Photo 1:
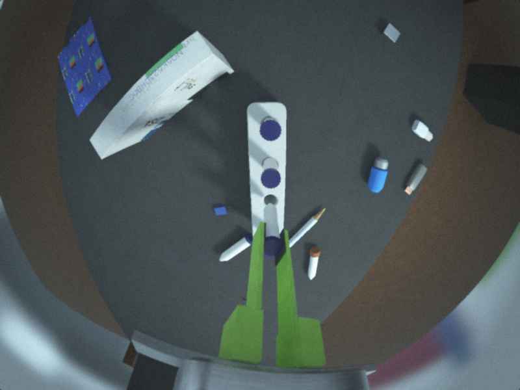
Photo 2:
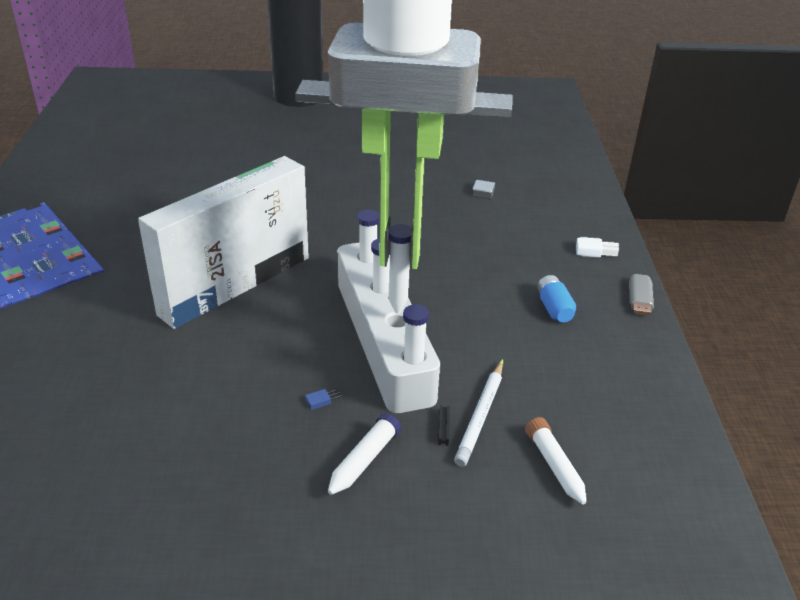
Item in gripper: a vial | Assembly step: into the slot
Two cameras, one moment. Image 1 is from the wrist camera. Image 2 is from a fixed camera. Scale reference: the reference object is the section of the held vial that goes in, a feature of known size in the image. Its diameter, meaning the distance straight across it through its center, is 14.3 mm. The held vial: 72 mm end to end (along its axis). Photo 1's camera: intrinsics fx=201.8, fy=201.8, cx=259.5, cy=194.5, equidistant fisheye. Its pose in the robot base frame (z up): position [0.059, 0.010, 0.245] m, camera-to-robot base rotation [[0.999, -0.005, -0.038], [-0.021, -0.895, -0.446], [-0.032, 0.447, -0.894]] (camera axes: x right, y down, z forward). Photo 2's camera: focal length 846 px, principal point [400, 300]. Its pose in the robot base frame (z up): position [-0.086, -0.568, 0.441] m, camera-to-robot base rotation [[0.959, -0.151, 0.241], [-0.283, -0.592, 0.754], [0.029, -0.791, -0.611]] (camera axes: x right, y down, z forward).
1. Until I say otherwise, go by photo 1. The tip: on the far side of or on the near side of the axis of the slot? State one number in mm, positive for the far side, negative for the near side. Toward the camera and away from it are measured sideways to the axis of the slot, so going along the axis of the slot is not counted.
0.4
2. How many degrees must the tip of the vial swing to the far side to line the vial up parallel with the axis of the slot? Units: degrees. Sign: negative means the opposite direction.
0.2
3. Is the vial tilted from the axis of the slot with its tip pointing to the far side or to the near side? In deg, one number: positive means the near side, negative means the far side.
0.2
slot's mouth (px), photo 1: [270, 200]
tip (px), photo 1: [270, 204]
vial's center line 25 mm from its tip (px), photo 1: [270, 216]
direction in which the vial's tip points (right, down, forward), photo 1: [0.02, -0.45, 0.89]
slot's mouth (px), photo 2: [397, 319]
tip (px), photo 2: [397, 312]
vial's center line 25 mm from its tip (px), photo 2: [398, 285]
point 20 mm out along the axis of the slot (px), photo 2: [397, 298]
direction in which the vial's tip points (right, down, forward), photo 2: [-0.04, 0.79, 0.61]
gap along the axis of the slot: 7.6 mm
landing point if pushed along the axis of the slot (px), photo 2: [397, 320]
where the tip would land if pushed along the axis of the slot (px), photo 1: [270, 201]
